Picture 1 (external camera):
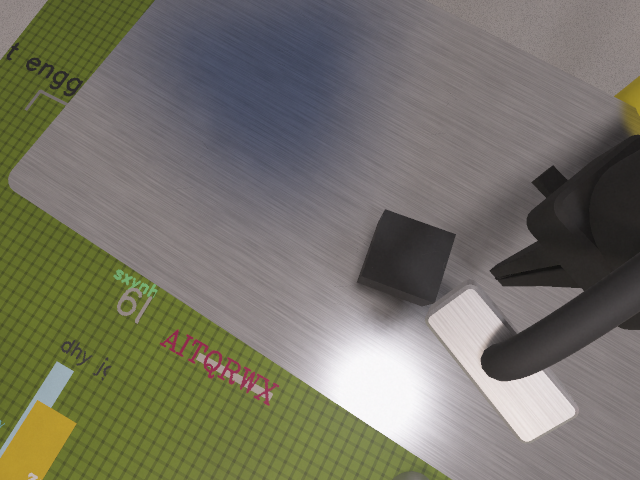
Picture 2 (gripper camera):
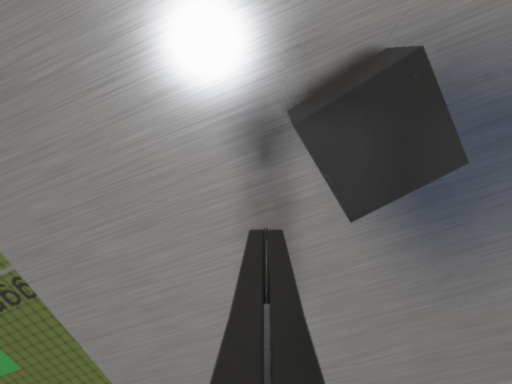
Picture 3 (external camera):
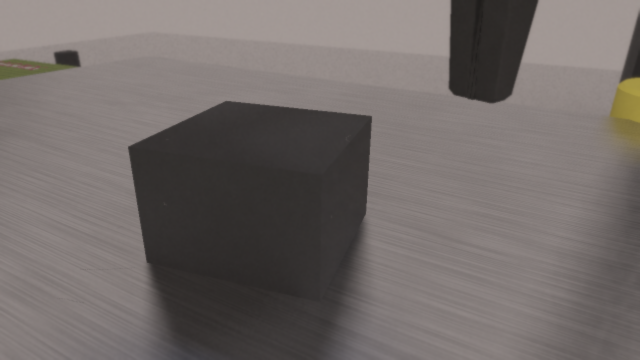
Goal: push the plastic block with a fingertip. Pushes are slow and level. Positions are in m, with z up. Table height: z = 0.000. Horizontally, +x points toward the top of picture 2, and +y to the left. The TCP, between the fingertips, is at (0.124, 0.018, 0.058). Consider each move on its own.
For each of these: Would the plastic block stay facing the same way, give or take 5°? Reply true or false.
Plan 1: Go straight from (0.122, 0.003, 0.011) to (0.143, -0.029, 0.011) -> false
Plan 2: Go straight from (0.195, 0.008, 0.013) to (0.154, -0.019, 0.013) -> false
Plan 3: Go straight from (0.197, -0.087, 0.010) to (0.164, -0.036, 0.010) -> true
